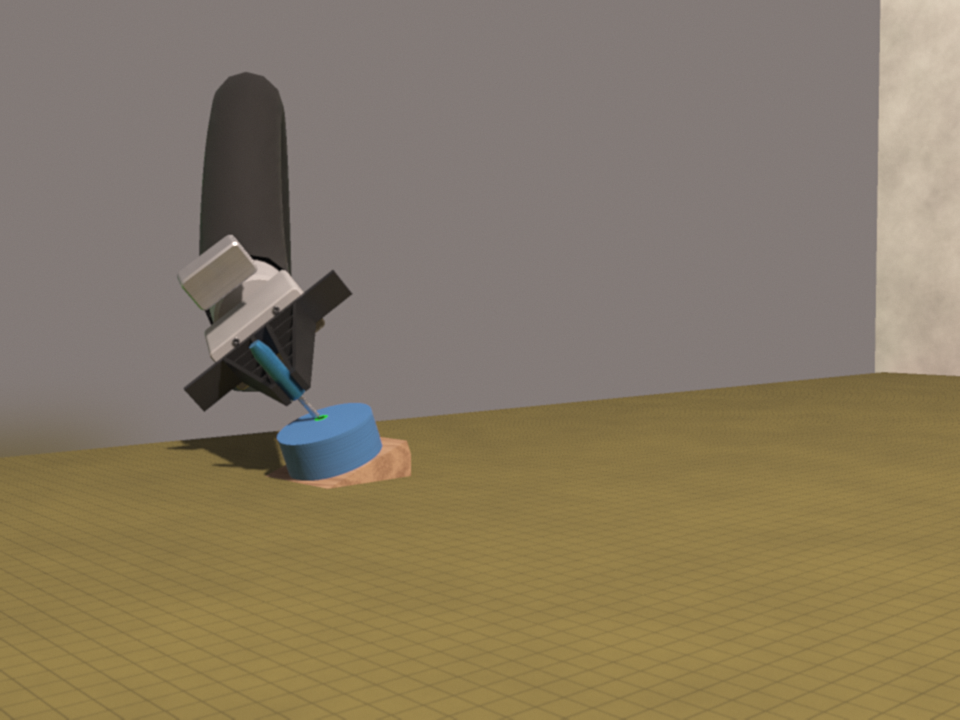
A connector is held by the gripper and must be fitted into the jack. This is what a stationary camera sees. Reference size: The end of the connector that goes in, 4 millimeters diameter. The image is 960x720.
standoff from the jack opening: 1 mm
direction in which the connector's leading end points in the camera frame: [0.56, 0.73, 0.38]

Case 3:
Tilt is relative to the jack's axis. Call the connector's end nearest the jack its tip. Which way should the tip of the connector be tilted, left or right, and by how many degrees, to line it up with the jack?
Left, 21.2 degrees

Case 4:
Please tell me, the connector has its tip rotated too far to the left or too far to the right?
Too far to the right.

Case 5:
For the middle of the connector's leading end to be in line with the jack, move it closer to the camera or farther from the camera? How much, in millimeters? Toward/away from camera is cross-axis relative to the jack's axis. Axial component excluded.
closer, 1 mm
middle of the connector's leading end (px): (317, 417)

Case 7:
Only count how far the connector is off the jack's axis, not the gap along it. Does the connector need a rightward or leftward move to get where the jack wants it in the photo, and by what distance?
Rightward, 2 mm

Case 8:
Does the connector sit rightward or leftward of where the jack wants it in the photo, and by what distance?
Leftward, 2 mm
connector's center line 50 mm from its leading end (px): (263, 355)
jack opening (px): (321, 417)
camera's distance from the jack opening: 67.2 cm

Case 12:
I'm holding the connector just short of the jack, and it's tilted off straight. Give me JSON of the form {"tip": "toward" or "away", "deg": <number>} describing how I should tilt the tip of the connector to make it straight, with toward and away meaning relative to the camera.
{"tip": "toward", "deg": 3.3}

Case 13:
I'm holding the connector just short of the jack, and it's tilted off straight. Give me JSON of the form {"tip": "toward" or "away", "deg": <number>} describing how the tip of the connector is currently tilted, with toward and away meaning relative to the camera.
{"tip": "away", "deg": 3.3}
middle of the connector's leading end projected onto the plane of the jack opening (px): (317, 418)
